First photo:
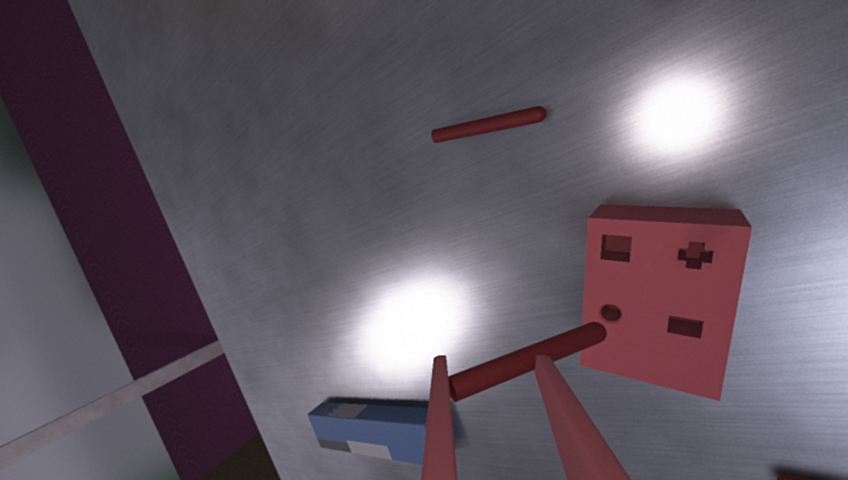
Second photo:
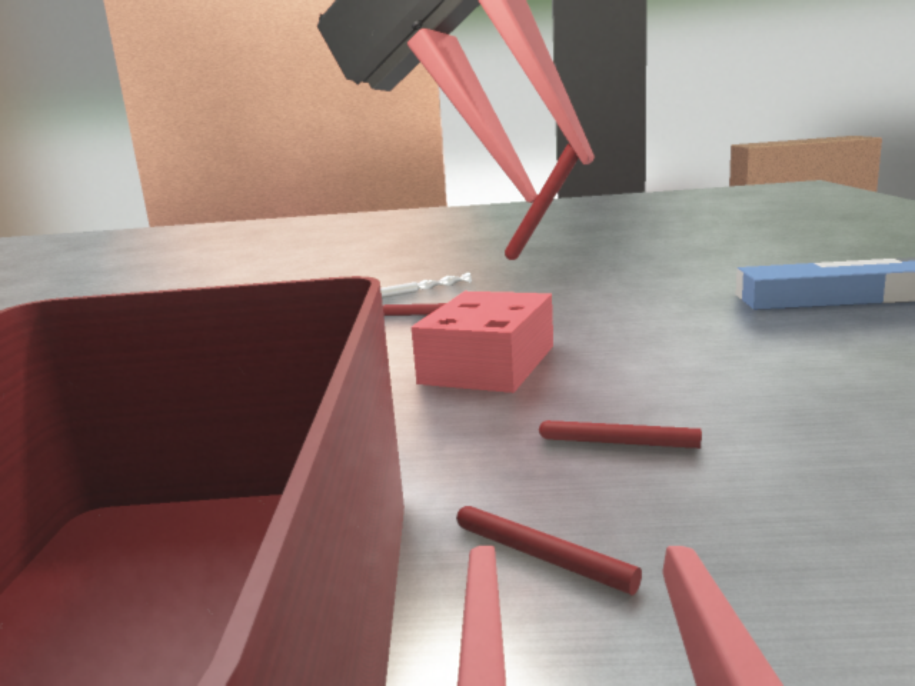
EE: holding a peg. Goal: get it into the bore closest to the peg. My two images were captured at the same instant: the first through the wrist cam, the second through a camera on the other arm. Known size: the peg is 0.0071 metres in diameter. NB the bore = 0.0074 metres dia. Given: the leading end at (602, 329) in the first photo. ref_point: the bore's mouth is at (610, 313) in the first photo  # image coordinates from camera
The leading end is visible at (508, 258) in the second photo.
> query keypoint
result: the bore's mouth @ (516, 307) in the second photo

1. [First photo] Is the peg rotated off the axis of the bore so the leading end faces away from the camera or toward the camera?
toward

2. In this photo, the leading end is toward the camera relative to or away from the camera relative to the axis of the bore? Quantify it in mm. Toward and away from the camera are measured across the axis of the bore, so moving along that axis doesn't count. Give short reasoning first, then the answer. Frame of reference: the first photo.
The first photo: leading end at (602, 329), bore at (610, 313)
The second photo: leading end at (508, 258), bore at (516, 307)
Let g be the gap along the axis, d the offset away from the first photo's camera, and s the offset to the right in the first photo
s ≈ -0.7 mm
In the first photo it looks 5.8 mm out along the axis: 0.45 g + 0.9 d = 5.8
In the second photo it looks 22.3 mm out along the axis: 0.96 g + 0.23 d + 0.14 s = 22.3
Solving: g = 24.8 mm, d = -5.9 mm
=> toward, 5.9 mm

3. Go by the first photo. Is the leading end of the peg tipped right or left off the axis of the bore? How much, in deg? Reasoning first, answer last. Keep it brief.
Leading end at (602, 329)
50 mm back along its center line: (473, 380)
If it were straight, that would be at (567, 429)
The difference has a component of 110.9 px left
At about 4.16 px/mm, that's 110.9 / 4.16 = 26.7 mm
Its tail end leans asin(26.7 / 50) = 32° that way, so its leading end points right
=> right, 32°

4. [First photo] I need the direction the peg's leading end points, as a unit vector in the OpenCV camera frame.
[0.91, -0.21, 0.36]

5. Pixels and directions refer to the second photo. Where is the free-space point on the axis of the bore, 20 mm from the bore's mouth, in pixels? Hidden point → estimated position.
(514, 266)

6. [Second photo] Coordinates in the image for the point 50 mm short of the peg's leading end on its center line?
(566, 162)

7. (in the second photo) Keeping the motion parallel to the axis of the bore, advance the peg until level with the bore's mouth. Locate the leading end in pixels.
(511, 310)

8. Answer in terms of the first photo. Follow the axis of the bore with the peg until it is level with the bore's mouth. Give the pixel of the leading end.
(613, 300)

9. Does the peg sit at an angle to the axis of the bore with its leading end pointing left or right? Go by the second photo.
left

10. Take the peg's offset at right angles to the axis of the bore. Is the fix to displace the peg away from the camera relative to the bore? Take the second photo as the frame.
Yes

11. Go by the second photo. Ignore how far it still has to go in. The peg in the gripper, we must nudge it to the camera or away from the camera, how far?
Away from the camera, 5.4 mm.
